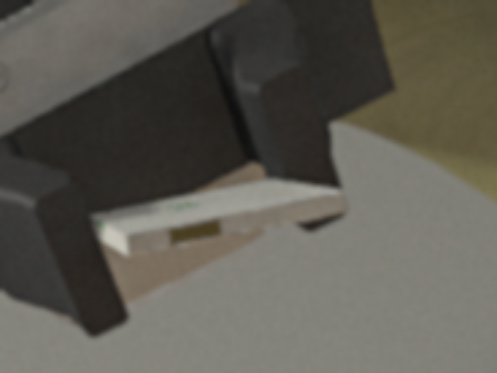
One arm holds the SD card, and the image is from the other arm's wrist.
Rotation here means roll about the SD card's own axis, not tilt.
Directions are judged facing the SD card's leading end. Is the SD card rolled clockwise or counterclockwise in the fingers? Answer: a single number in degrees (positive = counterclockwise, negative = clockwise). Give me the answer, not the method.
-15.4
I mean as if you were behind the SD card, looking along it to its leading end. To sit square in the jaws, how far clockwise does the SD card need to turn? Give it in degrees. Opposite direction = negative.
15.4
